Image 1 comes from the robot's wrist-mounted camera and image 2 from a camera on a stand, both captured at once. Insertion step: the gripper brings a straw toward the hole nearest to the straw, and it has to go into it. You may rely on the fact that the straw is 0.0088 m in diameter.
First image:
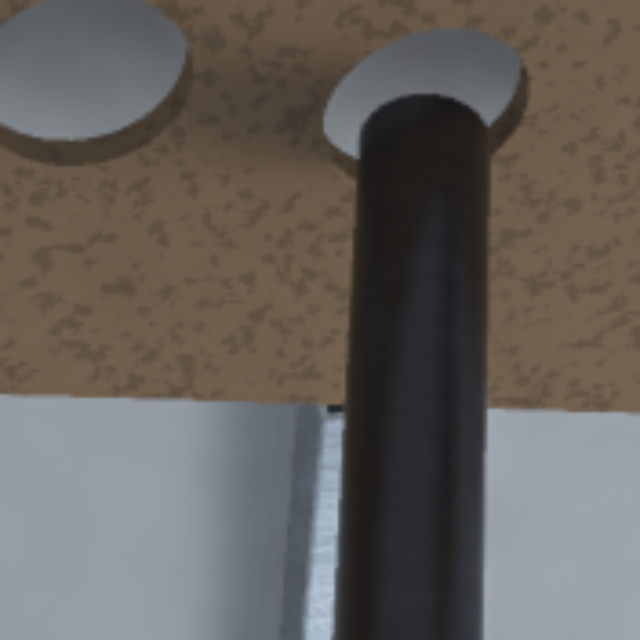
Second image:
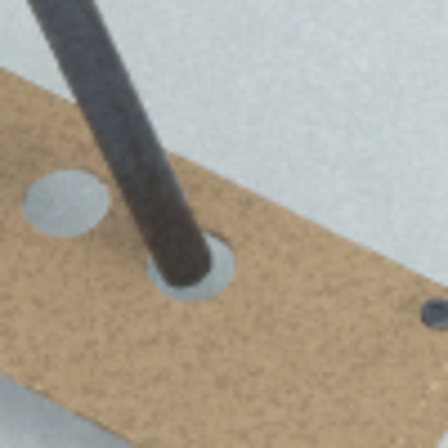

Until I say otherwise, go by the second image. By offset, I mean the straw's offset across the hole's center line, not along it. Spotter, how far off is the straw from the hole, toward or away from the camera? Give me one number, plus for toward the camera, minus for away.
+1 mm
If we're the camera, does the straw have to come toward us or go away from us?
away from us
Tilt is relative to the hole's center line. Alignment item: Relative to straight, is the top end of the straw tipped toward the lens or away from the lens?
The top end is tipped 6° away from the lens.
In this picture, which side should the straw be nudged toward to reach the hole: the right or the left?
It should be nudged toward the right.
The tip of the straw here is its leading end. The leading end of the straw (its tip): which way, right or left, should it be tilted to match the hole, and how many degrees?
Left, 14°
